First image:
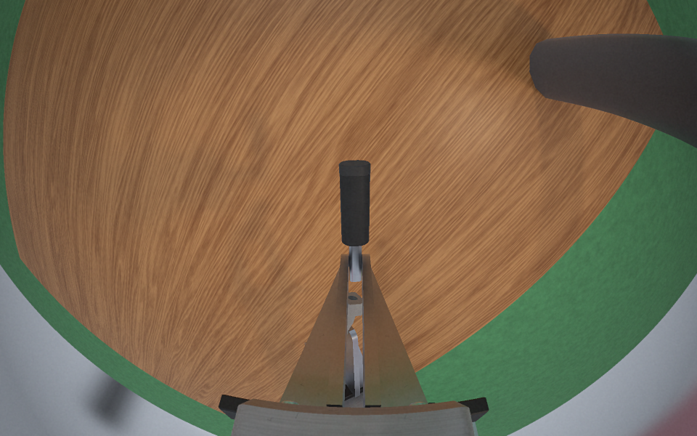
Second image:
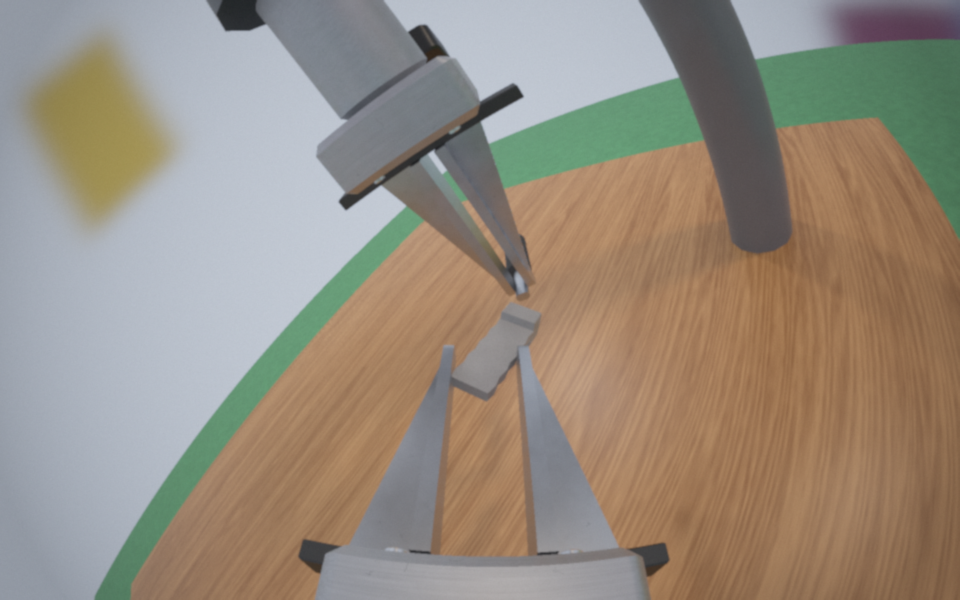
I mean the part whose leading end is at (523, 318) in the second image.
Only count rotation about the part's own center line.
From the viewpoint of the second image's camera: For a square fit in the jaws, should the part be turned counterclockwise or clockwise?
counterclockwise
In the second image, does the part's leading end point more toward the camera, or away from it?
away
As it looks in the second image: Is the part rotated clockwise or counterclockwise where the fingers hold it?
clockwise
